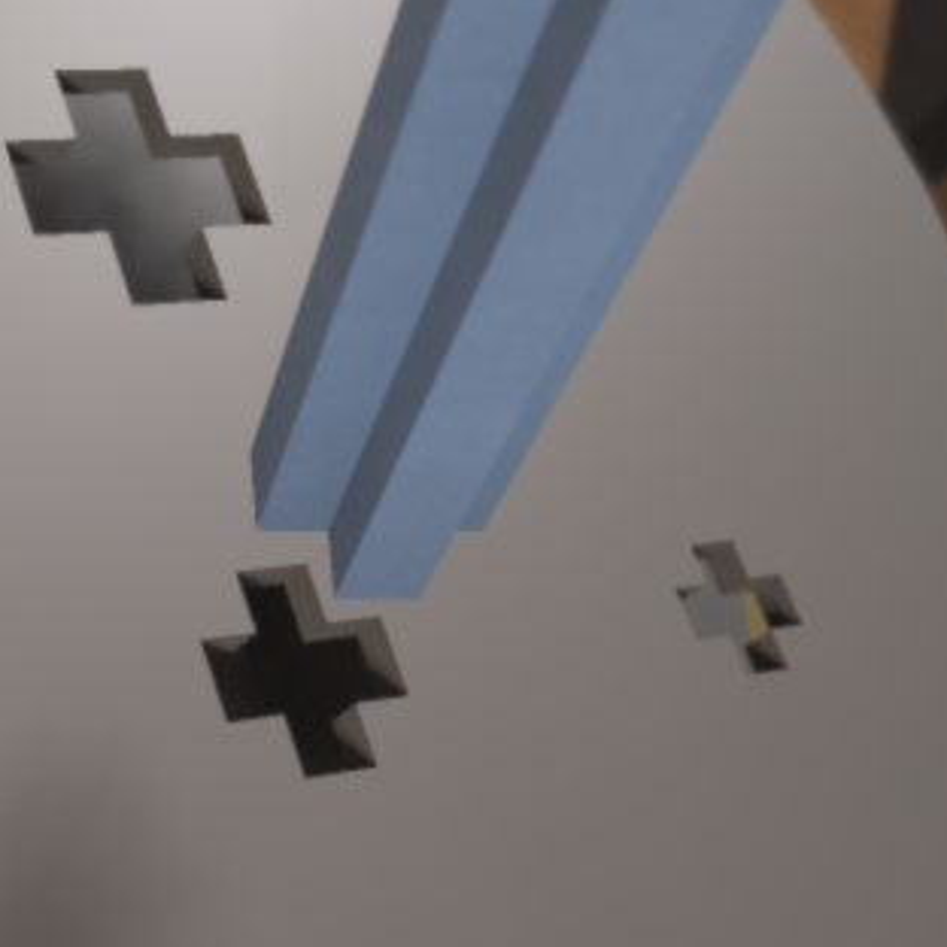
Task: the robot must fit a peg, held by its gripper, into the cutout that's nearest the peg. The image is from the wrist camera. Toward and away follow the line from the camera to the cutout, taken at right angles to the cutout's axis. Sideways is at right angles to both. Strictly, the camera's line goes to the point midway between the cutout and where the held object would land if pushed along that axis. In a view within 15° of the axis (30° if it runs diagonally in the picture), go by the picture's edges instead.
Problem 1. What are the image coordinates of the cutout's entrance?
[305, 668]

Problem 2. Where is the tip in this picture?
[364, 493]

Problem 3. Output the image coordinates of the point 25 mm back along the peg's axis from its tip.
[420, 367]

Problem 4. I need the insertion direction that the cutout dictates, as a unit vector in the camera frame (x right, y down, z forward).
[-0.35, 0.54, 0.76]

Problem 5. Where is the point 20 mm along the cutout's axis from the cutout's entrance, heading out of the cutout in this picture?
[412, 583]

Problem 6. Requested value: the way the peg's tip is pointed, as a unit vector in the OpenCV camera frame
[-0.02, 0.52, 0.85]

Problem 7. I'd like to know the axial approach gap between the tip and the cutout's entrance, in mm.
25

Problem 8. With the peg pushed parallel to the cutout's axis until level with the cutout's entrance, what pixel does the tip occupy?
[234, 608]

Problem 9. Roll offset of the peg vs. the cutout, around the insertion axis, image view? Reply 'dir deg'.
cw 14

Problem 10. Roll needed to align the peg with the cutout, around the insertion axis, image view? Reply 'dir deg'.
ccw 14

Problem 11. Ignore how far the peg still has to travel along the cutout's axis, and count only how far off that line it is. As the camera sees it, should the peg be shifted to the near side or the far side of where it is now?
the far side

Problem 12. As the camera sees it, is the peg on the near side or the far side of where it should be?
the near side

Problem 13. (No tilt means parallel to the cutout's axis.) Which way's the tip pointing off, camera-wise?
Away from the camera.

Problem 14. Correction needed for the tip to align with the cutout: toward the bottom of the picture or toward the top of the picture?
down

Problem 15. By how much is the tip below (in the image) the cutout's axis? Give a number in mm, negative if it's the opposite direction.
-8
